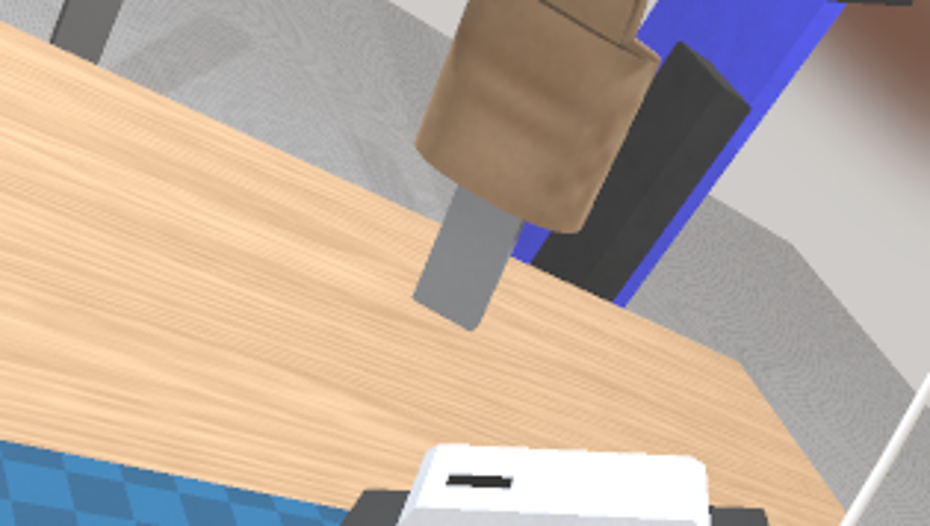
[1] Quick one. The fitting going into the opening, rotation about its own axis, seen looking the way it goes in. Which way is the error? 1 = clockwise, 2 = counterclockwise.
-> 1
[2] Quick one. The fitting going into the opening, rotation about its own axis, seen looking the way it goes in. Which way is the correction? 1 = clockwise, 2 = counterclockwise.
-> 2
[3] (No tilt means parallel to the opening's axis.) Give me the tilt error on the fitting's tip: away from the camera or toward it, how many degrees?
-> Away from the camera, 4°
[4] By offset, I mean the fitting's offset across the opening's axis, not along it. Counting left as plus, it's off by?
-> 3 mm
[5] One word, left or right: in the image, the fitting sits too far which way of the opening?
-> left
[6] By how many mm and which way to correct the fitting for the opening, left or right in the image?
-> 3 mm right
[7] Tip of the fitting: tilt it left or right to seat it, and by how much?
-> Right by 25°
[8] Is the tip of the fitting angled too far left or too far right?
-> Too far left
